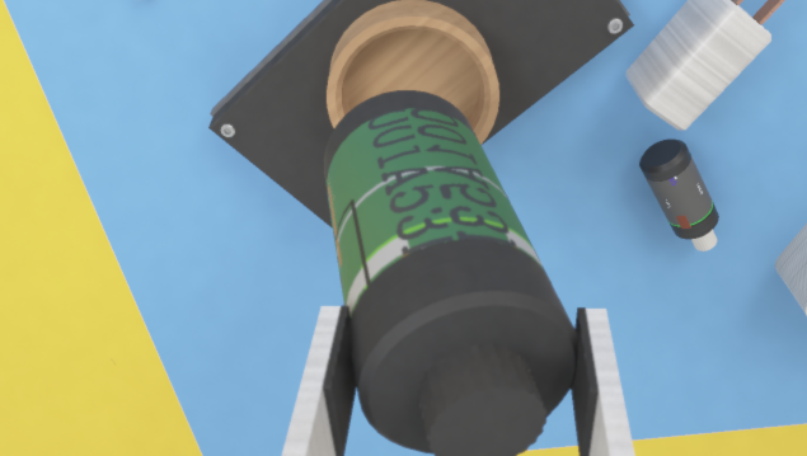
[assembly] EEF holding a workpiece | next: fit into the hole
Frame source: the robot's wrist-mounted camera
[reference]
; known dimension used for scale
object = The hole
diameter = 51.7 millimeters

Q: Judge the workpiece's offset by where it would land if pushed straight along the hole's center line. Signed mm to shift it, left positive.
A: -5.3 mm
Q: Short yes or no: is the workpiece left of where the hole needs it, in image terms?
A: Yes
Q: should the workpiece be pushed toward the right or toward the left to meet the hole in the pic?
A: toward the right
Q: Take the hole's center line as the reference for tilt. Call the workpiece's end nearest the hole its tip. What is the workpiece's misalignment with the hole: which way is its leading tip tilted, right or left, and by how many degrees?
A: Left, 8 degrees
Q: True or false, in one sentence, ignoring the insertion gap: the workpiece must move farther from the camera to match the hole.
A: False, it must not move farther from the camera.
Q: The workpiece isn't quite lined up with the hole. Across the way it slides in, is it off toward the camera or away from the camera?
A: away
